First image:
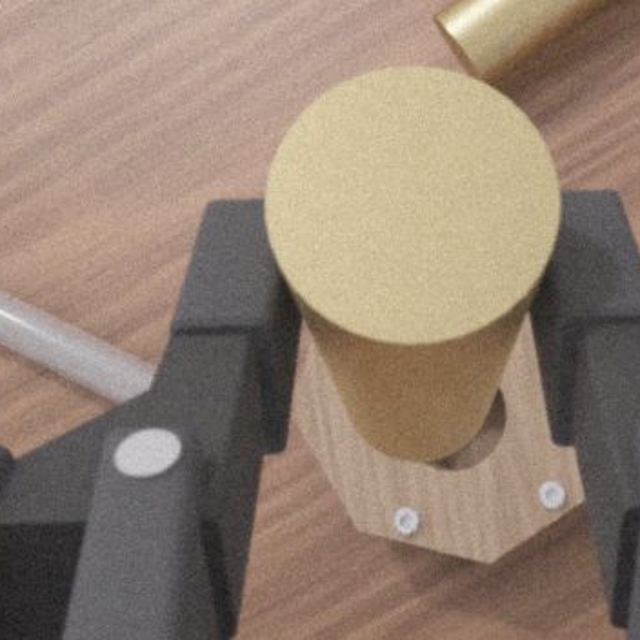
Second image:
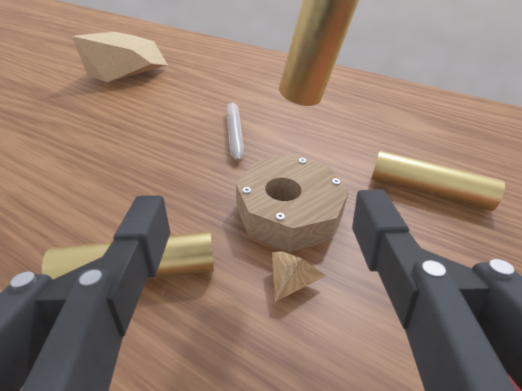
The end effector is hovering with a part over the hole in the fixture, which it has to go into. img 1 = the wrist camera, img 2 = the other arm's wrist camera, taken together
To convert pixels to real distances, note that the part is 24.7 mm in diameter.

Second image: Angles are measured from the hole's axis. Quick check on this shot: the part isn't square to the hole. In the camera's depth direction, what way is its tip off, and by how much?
Away from the camera, 5°

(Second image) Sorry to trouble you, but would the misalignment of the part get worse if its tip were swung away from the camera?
Yes

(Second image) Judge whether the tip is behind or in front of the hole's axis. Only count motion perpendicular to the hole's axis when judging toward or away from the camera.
in front

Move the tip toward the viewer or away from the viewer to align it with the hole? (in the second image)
away

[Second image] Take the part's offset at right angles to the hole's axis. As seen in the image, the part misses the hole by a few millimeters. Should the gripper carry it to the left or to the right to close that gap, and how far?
To the left, 4.1 mm

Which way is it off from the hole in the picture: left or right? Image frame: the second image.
Right
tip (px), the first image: (417, 386)
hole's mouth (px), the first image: (450, 413)
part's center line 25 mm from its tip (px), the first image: (416, 356)
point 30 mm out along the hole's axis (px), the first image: (427, 405)
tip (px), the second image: (300, 93)
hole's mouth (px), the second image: (283, 188)
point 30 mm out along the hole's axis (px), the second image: (286, 153)
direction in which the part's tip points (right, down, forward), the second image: [-0.20, 0.66, 0.72]
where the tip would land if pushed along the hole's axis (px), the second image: (288, 193)
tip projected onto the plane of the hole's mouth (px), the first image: (477, 412)
